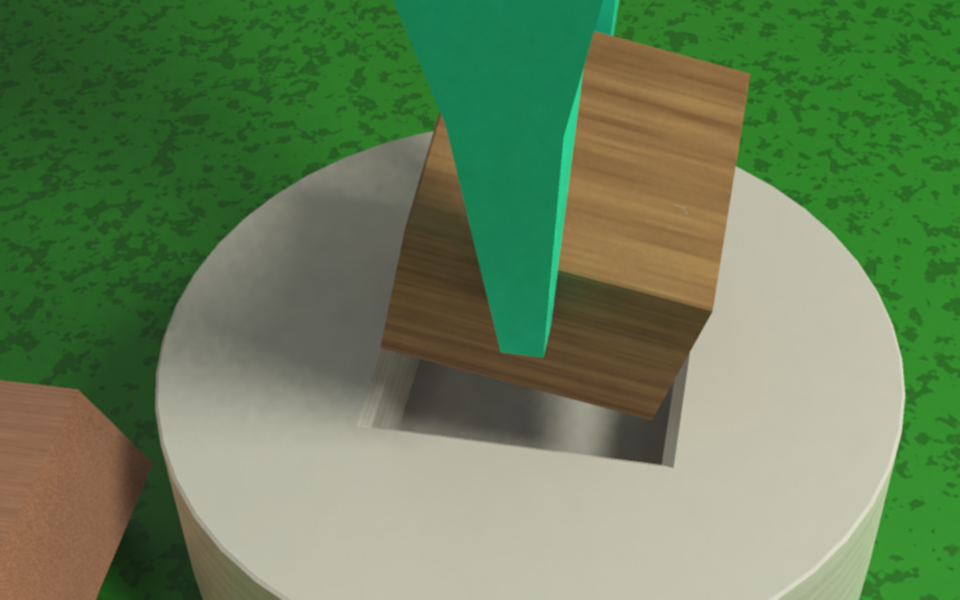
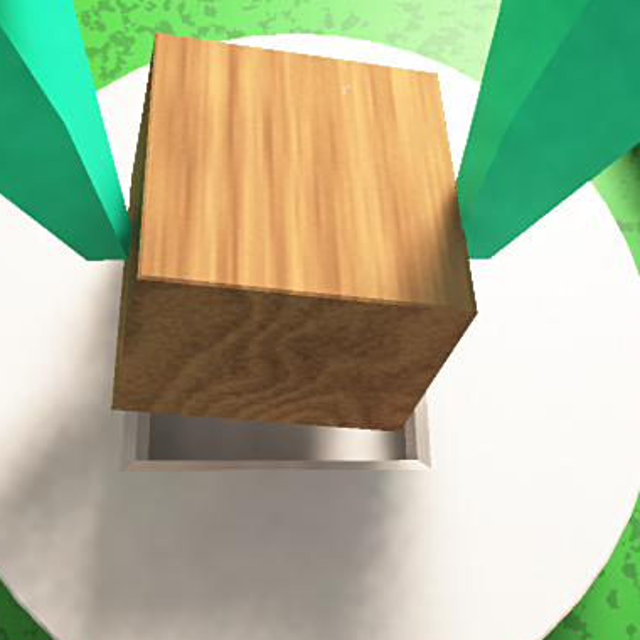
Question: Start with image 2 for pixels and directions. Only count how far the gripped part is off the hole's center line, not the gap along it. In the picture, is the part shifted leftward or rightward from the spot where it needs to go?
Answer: It's shifted leftward.

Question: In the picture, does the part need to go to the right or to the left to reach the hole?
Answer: It needs to go to the right.

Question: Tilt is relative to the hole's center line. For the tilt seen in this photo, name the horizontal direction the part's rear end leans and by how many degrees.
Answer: Right, 13.5°

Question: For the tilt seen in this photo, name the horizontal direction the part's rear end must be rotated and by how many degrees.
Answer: Left, 13.5°

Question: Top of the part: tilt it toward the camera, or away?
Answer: Toward

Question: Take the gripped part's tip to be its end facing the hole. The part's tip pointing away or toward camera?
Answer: toward
